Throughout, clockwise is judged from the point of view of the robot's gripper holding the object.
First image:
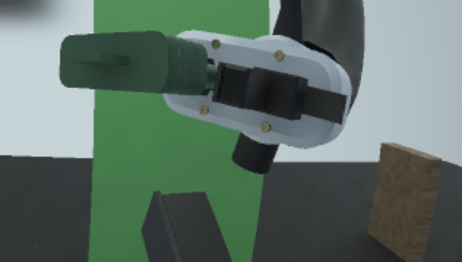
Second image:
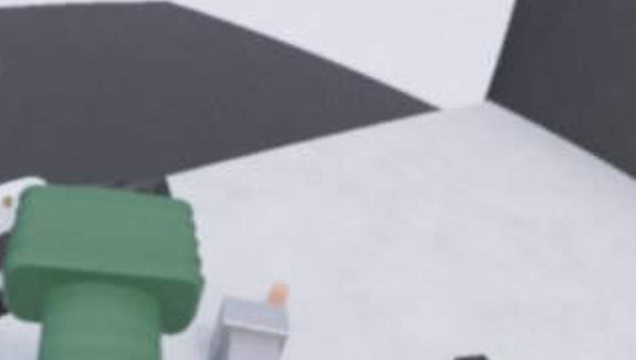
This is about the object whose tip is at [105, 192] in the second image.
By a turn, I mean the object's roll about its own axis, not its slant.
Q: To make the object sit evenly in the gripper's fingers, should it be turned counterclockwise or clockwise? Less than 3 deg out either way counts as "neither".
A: counterclockwise
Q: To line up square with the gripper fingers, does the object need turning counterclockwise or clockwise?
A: counterclockwise
